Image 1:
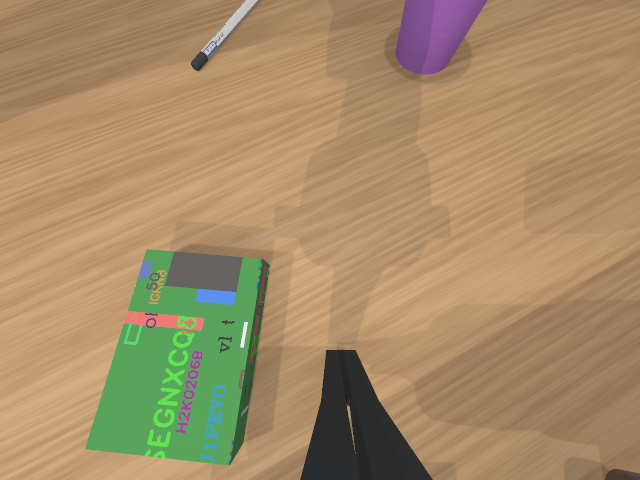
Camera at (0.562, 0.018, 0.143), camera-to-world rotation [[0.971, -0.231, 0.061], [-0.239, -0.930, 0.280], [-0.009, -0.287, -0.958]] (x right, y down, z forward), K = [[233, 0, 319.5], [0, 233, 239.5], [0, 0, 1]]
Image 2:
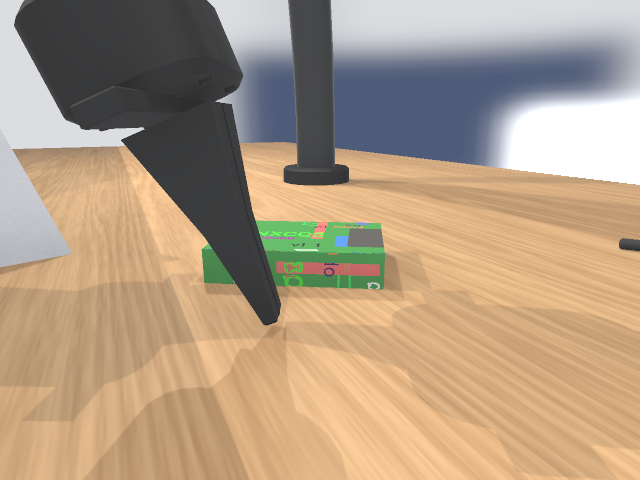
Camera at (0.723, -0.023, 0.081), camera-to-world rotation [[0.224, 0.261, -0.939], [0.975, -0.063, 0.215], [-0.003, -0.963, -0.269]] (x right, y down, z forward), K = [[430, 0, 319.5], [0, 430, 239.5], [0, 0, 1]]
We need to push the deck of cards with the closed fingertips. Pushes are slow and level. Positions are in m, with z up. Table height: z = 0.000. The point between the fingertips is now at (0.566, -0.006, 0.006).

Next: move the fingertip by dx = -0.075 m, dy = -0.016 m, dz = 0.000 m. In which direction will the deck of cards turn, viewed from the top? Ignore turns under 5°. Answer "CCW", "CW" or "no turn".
CW

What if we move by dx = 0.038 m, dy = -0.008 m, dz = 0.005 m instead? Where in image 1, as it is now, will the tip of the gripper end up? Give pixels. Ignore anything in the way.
(416, 353)

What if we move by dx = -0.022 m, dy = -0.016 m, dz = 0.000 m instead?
(307, 398)
